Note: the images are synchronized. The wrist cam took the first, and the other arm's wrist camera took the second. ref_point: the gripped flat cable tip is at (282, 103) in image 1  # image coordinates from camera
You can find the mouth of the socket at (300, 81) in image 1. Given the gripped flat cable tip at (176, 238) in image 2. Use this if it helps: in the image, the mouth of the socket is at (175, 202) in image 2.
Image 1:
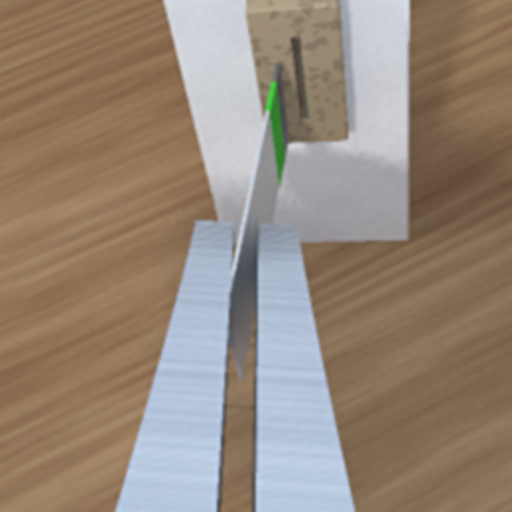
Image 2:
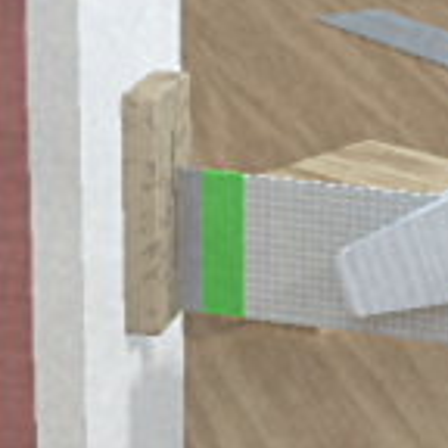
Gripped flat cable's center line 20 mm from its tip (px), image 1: (262, 202)
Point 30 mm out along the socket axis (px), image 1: (302, 237)
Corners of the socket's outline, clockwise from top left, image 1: (291, 38), (299, 37), (308, 120), (301, 120)
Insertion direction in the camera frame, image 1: [0.08, -0.72, 0.69]
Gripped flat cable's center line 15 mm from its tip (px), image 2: (279, 250)
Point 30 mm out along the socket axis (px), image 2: (390, 215)
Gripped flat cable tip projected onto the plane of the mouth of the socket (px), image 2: (168, 237)
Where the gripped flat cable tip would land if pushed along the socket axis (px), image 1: (282, 97)
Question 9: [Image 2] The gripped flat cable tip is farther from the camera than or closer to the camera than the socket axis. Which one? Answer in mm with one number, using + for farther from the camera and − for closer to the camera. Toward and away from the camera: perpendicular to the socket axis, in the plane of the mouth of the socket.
-1.8
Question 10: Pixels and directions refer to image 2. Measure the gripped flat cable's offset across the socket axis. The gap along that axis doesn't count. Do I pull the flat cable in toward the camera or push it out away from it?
Push it out away from the camera, 1.8 mm.
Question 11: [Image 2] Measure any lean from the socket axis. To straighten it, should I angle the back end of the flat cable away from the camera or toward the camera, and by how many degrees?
Away from the camera, 8.1 degrees
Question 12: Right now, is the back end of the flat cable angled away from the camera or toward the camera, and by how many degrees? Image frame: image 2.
Toward the camera, 8.1 degrees
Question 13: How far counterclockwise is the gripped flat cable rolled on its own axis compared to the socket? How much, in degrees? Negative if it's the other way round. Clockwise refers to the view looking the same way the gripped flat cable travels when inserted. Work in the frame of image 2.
-0.9
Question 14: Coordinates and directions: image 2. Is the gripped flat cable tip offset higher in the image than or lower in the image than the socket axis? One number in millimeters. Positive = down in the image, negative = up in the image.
4.8
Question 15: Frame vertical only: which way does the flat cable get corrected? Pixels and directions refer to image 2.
Toward the top
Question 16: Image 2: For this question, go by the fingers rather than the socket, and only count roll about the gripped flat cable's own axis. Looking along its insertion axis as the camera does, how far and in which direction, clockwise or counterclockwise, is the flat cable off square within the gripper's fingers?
It's 7.2° counterclockwise off square in the fingers.
